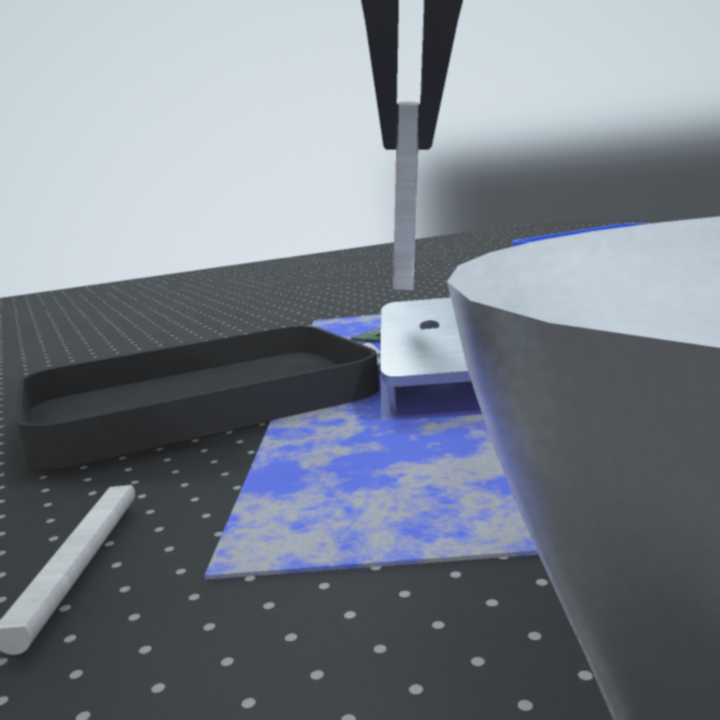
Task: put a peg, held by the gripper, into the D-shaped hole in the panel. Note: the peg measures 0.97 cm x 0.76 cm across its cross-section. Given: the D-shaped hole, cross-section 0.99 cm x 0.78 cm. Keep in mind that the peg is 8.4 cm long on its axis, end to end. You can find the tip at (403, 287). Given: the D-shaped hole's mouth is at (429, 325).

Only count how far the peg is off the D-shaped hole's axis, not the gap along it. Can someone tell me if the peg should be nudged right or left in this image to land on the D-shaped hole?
It should be nudged right.

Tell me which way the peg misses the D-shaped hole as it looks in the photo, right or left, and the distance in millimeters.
Left, 11 millimeters

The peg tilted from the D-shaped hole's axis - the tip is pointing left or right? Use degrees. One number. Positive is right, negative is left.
-6

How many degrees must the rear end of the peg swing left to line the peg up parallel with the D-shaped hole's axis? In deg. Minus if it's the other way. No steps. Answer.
6

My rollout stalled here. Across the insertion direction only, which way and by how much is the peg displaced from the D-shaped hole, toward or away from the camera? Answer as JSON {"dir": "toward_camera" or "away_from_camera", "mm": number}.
{"dir": "away_from_camera", "mm": 8}

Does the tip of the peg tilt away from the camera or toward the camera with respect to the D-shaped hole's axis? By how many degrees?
Toward, 6°

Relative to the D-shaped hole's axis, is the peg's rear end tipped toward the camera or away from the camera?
Away

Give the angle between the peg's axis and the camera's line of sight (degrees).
66°

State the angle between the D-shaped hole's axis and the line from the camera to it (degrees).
57°

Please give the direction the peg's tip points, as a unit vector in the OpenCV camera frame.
[0.01, 0.87, 0.48]

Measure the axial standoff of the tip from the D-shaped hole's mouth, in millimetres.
18 mm

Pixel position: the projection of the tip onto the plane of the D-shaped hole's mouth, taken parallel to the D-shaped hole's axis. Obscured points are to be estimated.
(405, 318)

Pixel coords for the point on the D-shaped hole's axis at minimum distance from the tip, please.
(427, 293)
